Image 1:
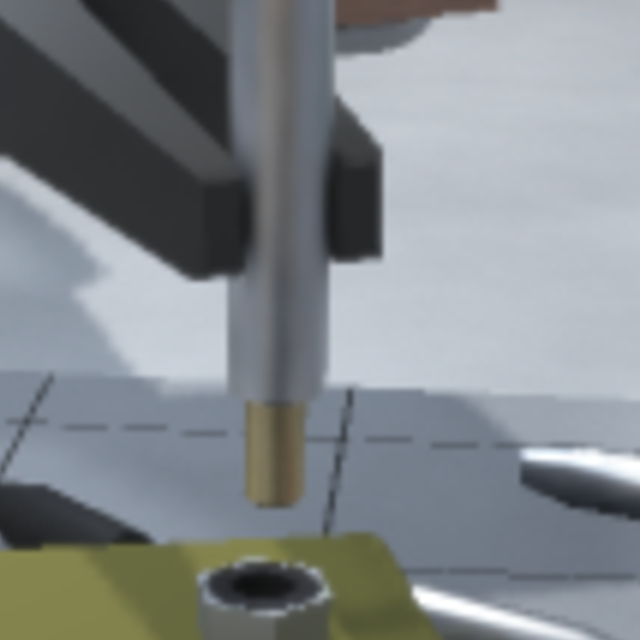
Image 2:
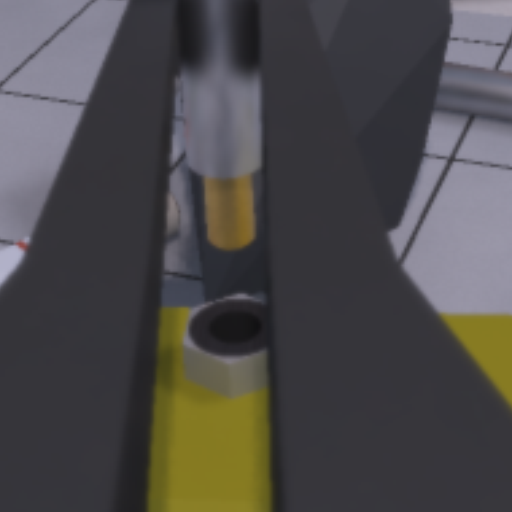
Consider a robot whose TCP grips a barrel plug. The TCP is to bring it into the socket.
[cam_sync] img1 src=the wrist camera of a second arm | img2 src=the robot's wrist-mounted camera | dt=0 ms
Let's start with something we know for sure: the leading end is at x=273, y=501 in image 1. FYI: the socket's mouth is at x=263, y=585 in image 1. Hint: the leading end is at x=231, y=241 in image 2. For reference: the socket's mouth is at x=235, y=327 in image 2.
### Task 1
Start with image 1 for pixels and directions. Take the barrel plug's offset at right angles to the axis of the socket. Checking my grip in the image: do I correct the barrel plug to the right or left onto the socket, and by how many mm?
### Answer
Left, 0.8 mm

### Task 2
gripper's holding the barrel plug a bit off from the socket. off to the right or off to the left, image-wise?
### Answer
to the right

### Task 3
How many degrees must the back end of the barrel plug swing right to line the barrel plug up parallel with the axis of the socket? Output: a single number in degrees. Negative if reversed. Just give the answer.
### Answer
0

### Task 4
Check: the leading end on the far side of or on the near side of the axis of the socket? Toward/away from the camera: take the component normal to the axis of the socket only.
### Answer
near side

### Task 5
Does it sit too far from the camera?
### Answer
No.
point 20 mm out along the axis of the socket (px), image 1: x=268, y=382
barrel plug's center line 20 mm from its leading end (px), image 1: x=278, y=290
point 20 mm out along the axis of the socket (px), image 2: x=225, y=175
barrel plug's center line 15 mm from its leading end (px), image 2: x=224, y=126
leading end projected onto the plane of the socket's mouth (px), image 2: x=236, y=311
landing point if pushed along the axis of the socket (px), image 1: x=271, y=598
